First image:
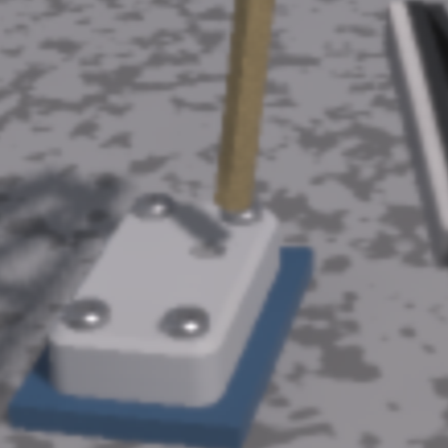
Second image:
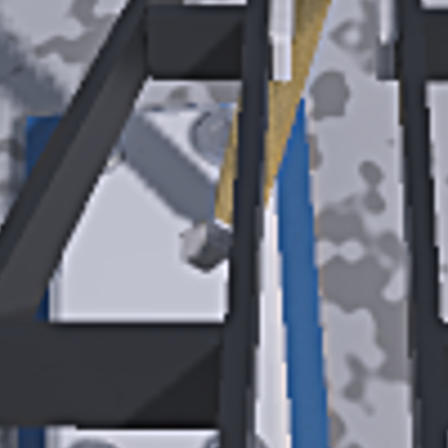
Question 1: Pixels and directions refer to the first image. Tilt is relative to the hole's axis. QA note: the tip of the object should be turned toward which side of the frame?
Right

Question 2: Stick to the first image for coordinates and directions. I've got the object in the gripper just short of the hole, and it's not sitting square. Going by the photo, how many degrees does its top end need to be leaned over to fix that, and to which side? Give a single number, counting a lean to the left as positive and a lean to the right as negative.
8°

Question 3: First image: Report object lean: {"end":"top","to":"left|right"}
{"end":"top","to":"right"}

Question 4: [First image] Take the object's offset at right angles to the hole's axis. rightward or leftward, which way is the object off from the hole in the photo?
rightward

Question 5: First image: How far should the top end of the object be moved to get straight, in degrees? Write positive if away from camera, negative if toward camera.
+4°
